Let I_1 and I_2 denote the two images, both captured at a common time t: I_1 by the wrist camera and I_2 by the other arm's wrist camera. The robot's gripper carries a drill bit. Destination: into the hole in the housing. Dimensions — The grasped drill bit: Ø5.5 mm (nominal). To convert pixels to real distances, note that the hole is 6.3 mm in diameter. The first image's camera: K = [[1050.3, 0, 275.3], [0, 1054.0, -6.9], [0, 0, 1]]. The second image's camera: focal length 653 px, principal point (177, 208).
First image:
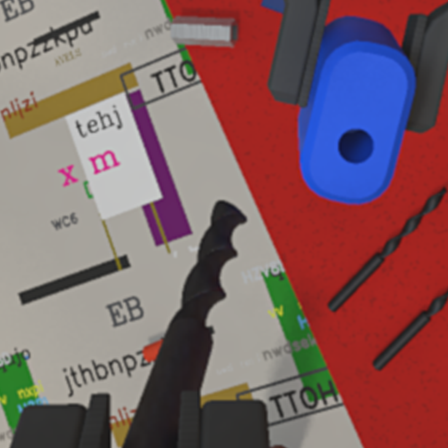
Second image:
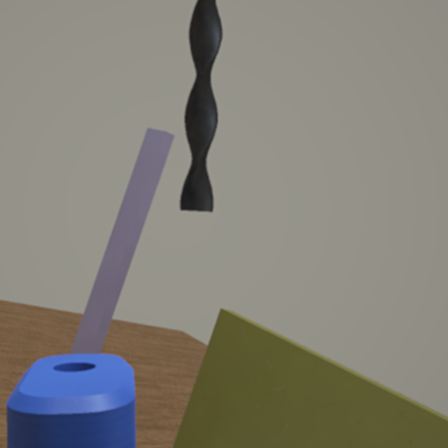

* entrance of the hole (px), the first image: (355, 146)
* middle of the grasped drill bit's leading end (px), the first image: (230, 212)
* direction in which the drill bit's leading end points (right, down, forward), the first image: [0.07, -0.12, 0.99]
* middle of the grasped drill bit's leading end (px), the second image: (196, 211)
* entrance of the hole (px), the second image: (74, 367)
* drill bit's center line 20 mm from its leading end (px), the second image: (202, 87)
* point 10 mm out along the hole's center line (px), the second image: (73, 298)
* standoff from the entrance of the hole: 22.7 mm
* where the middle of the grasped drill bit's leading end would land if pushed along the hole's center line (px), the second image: (198, 352)
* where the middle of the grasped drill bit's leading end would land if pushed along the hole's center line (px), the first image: (236, 166)
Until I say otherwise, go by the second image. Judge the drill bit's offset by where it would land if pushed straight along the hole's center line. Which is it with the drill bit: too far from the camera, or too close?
Too far from the camera, 8.5 mm.
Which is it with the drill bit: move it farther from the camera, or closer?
Move it closer to the camera, 8.5 mm.
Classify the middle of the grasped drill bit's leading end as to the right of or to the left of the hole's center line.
right
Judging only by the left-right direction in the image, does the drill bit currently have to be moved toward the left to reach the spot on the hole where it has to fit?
Yes
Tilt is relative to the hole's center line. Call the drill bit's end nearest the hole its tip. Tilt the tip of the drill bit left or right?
Right
